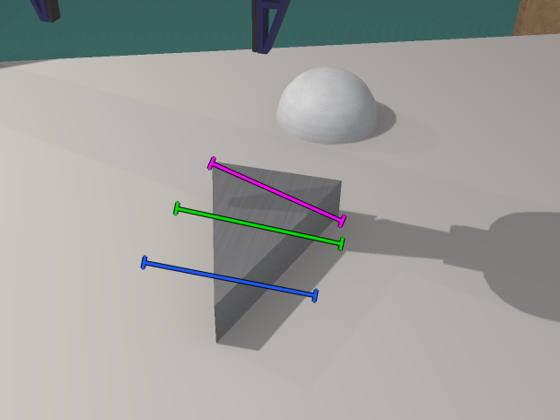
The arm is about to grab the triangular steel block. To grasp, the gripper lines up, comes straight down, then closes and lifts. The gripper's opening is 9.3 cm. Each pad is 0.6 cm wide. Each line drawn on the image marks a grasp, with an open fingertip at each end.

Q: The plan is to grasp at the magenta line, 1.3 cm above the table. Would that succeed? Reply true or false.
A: false
